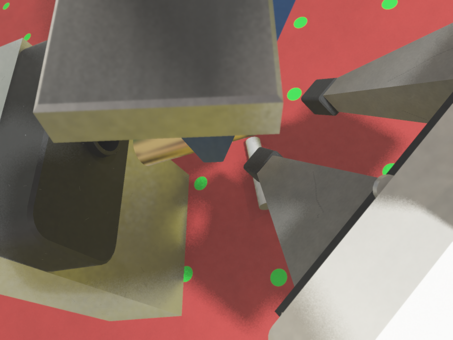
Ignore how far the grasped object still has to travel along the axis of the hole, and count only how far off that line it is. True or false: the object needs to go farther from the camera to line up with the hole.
True

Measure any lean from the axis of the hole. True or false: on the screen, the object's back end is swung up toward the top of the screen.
True

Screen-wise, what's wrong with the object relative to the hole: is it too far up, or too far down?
It's too far down on the screen.
